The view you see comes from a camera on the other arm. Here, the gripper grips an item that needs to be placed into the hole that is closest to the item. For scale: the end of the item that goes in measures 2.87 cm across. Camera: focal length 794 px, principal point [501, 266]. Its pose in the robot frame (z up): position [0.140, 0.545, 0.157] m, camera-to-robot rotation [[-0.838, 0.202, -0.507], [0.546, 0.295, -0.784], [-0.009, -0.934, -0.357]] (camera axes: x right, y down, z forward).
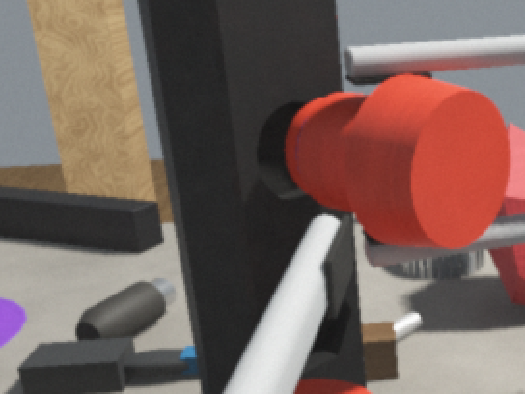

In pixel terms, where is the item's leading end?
[322, 148]
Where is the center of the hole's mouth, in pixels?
[297, 151]
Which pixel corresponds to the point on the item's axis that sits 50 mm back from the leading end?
[455, 169]
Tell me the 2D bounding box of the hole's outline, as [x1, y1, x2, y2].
[256, 101, 334, 199]
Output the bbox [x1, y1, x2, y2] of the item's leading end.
[285, 100, 356, 194]
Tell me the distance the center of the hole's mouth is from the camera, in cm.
24.5 cm
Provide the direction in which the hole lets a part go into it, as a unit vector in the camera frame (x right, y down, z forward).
[-0.81, -0.20, 0.55]
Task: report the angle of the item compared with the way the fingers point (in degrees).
56°
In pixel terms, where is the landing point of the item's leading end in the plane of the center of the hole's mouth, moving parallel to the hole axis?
[304, 144]
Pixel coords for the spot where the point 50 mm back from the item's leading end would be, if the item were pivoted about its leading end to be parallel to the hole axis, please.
[455, 171]
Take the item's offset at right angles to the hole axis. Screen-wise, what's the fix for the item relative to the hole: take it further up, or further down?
Take it further down on the screen.
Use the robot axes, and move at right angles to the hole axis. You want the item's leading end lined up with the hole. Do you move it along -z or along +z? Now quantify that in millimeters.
-z, 1.5 mm
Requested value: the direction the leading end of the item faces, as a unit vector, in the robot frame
[0.35, -0.93, -0.01]
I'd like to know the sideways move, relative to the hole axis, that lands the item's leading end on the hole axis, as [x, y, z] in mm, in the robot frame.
[2.5, 0.9, -1.5]
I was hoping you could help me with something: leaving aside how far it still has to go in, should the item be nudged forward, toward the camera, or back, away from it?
forward
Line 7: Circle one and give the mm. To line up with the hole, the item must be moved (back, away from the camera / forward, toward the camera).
Forward, toward the camera, 2.0 mm
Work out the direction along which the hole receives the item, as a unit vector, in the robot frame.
[0.35, -0.93, 0.00]
